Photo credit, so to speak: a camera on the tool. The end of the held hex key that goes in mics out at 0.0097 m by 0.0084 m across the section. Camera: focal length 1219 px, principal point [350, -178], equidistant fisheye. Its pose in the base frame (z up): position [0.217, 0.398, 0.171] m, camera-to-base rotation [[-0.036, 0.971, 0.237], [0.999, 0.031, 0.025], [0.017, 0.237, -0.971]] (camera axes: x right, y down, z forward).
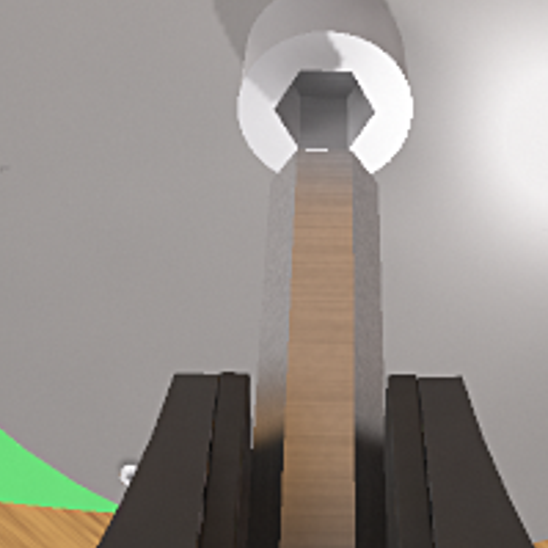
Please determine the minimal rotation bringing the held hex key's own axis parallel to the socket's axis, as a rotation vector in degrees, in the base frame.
[0, -14, 0]
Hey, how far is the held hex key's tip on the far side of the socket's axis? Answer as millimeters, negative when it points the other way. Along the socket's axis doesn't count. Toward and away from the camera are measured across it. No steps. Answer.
+1
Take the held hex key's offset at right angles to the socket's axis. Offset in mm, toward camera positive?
-1 mm
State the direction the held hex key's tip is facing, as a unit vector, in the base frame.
[-0.24, 0.00, -0.97]
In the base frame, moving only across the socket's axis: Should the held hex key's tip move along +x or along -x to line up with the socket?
-x
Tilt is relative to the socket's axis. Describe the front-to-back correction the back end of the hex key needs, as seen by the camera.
Leaning toward the camera
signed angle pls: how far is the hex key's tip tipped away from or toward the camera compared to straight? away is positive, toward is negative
-14°
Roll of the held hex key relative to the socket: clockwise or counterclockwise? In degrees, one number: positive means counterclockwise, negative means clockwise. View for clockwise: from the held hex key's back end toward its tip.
+1
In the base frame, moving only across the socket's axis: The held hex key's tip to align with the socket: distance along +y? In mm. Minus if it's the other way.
0
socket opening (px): [324, 110]
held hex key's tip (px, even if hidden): [324, 178]
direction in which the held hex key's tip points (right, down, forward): [0.00, -0.47, 0.88]
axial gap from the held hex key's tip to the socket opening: 11 mm
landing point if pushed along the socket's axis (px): [324, 120]
